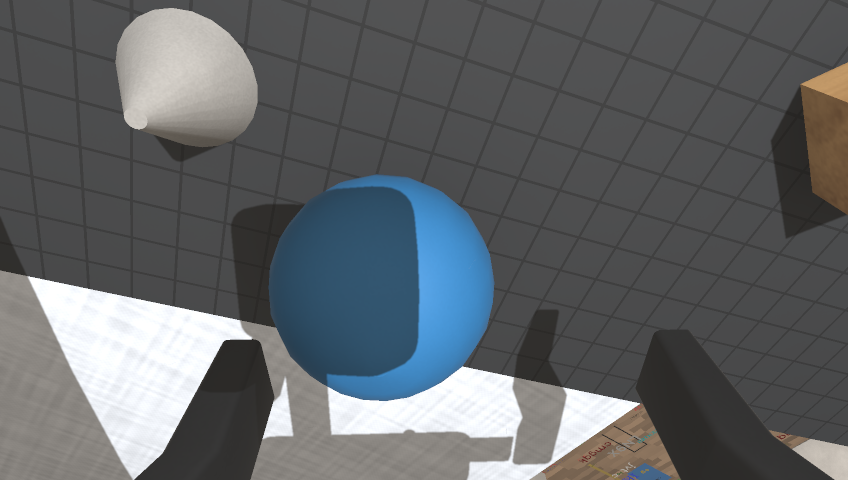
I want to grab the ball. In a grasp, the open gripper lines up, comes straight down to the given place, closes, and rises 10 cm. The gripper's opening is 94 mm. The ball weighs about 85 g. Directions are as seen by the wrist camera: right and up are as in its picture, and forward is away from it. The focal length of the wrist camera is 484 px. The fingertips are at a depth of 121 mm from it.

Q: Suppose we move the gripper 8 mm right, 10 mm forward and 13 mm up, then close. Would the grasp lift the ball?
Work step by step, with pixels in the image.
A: Open fingertips: [308, 311] and [655, 304]
Their height above the table: 46 mm
Way in: a finger hits the ball at [301, 353].
Answer: No
